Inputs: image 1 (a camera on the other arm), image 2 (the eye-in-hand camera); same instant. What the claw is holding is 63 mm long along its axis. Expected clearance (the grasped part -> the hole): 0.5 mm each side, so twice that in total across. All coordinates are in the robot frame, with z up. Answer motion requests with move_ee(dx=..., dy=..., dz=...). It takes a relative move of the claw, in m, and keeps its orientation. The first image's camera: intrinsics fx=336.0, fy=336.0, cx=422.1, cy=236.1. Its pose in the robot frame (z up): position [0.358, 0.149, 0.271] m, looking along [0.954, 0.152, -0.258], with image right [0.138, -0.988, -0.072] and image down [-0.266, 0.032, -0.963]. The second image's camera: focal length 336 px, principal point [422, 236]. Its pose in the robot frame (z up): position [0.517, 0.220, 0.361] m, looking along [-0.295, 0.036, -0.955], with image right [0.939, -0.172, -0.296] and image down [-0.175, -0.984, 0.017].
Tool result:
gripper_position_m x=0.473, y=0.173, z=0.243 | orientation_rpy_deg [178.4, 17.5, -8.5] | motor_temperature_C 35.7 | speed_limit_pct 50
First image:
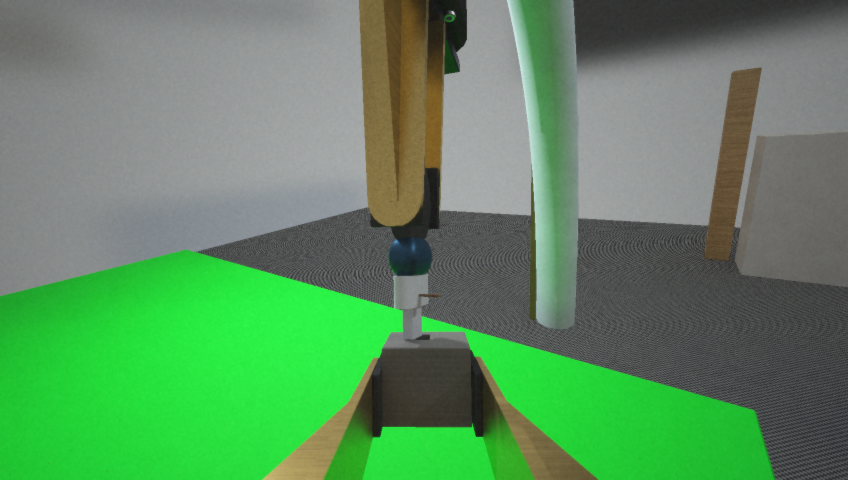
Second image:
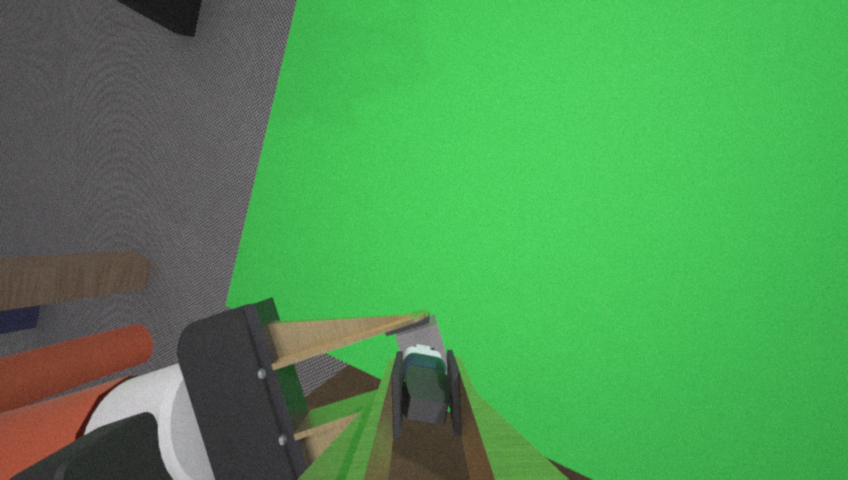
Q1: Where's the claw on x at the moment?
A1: 0.473 m
